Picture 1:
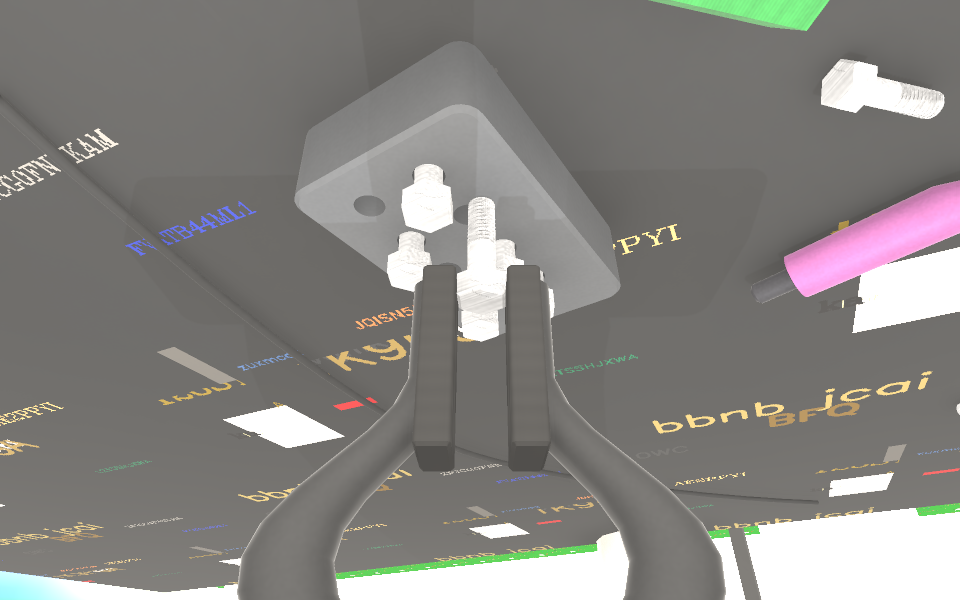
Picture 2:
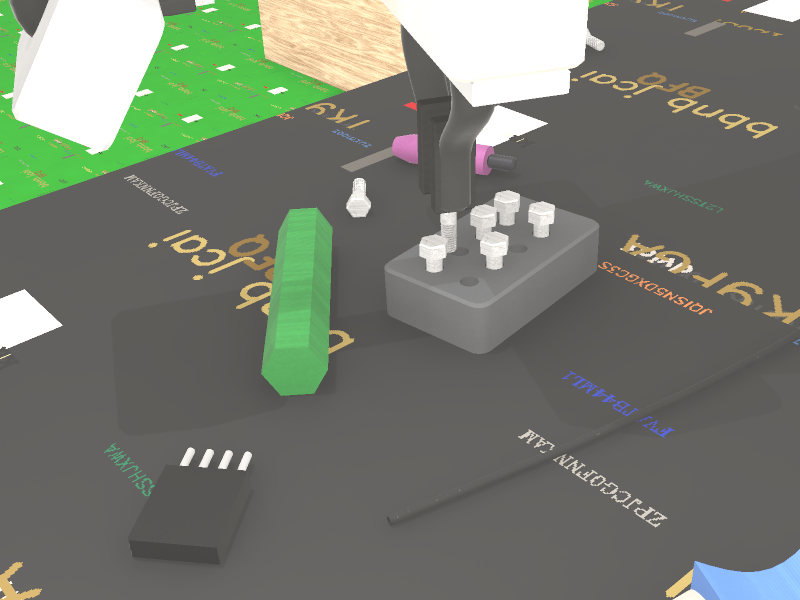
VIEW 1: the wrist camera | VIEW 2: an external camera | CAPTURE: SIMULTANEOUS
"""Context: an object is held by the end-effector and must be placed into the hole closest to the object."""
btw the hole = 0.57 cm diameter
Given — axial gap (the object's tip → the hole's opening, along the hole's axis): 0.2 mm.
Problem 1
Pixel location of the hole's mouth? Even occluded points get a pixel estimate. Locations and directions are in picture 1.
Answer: (468, 215)
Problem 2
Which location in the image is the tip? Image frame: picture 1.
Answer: (481, 205)
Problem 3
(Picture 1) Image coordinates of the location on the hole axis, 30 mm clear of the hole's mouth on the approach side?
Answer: (471, 360)
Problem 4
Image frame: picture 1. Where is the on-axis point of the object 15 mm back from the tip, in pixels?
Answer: (481, 273)
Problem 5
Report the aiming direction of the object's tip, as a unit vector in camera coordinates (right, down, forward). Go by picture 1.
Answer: [0.00, -0.84, 0.54]
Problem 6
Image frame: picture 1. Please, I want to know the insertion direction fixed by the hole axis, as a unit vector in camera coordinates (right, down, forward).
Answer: [-0.03, -0.84, 0.55]
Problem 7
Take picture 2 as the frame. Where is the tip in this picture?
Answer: (448, 248)
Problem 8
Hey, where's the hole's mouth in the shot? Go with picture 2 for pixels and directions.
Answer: (459, 251)
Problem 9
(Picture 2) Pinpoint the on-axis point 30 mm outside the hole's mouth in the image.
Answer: (457, 162)
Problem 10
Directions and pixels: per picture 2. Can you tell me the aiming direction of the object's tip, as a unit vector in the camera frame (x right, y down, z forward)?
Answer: [0.03, 0.83, 0.55]
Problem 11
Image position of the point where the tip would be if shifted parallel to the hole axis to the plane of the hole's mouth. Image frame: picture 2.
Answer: (448, 249)
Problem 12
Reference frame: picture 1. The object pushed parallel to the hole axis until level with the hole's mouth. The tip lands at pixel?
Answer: (481, 204)
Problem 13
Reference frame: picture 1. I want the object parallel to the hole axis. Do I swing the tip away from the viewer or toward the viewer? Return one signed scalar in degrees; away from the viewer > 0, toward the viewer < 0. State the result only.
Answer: 1
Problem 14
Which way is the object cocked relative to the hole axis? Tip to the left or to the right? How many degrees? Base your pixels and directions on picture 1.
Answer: Right, 2 degrees
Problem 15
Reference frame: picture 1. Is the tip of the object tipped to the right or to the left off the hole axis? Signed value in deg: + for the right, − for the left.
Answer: 2
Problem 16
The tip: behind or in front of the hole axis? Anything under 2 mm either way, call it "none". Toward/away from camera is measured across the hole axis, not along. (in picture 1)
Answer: In front
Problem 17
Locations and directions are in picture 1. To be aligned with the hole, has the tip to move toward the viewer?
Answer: No
